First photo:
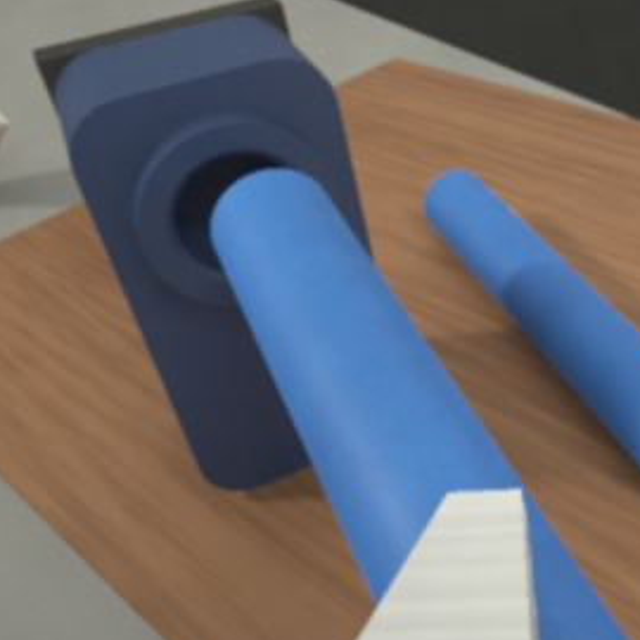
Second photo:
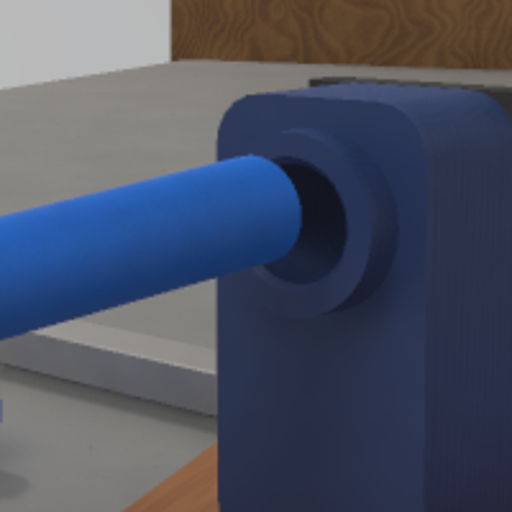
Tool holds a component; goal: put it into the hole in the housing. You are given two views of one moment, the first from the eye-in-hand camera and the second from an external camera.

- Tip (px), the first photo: (273, 224)
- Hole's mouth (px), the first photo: (243, 219)
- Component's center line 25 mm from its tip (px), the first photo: (319, 306)
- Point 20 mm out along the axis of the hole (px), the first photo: (272, 270)
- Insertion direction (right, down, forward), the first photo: [-0.45, -0.50, 0.74]
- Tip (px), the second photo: (255, 209)
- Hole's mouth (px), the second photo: (290, 224)
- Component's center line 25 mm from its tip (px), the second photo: (167, 232)
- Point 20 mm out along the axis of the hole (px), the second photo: (223, 236)
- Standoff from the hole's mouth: 1.44 cm
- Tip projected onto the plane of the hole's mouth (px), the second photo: (303, 201)
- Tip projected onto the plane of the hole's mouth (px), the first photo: (252, 190)
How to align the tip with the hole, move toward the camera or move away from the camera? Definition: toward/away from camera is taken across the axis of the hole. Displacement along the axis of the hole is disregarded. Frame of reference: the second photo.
Away
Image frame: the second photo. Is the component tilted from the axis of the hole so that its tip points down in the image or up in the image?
Up
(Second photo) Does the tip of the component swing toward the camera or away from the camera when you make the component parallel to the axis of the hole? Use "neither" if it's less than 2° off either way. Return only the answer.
neither
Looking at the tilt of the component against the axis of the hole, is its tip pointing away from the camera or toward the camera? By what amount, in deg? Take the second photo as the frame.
1° toward
